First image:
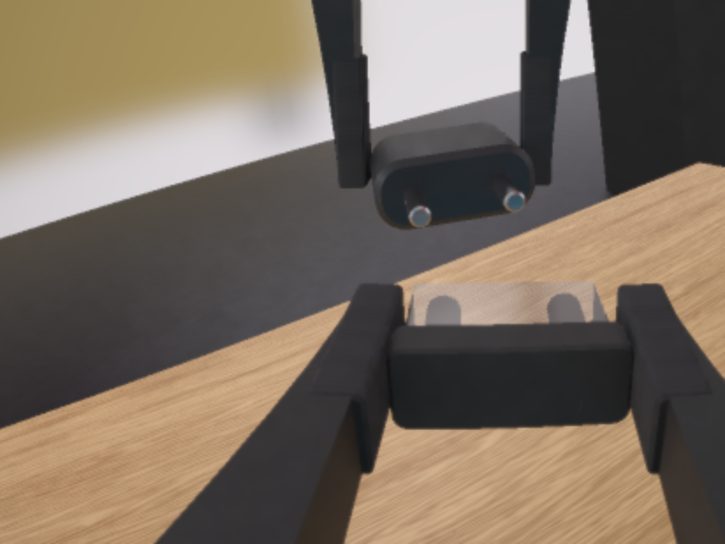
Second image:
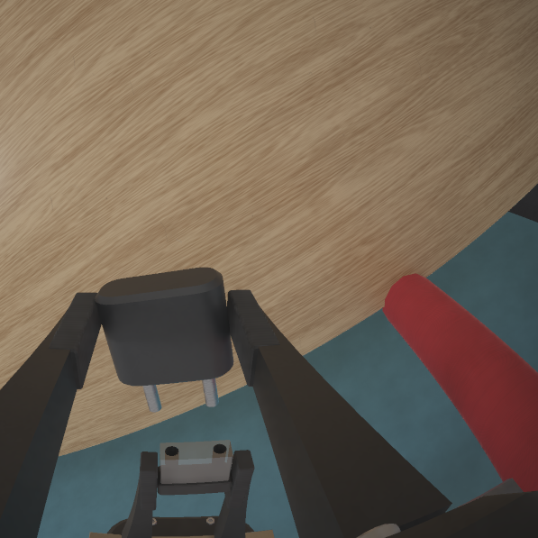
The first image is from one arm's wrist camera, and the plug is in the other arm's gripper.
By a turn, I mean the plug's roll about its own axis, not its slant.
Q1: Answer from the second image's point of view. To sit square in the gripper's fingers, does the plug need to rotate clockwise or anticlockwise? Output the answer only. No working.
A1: anticlockwise
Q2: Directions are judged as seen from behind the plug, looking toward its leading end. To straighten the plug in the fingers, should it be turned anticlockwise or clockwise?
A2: anticlockwise
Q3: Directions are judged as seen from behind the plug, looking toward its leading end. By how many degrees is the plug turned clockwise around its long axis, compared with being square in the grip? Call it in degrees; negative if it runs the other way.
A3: +6
